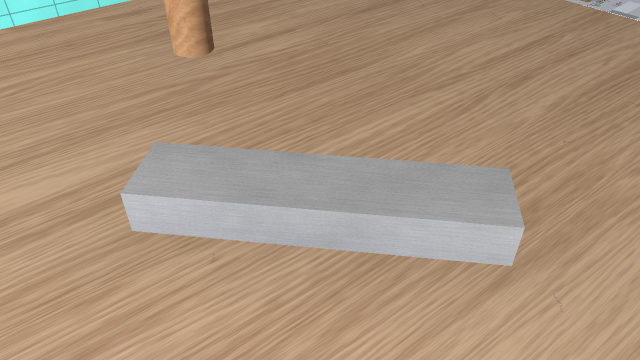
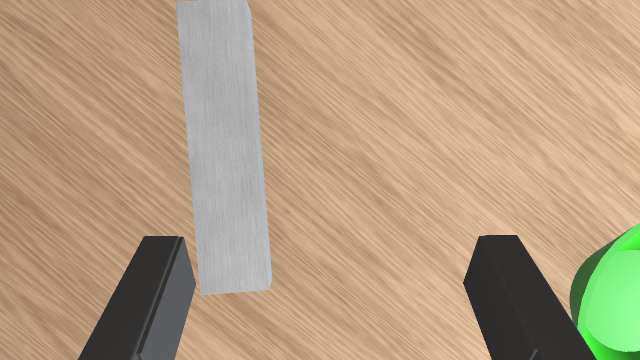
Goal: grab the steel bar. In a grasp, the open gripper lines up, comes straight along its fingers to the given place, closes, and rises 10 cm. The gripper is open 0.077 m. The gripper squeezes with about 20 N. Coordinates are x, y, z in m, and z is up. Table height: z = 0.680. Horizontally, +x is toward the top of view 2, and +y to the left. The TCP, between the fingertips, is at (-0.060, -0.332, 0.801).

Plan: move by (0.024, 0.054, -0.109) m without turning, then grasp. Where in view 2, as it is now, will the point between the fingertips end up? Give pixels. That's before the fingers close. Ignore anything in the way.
(222, 171)

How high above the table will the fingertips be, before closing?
0.012 m

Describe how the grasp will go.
It's held firmly, and lifts cleanly.

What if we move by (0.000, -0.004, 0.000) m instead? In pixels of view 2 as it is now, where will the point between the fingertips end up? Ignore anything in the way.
(346, 260)

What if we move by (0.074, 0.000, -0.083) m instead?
(323, 66)
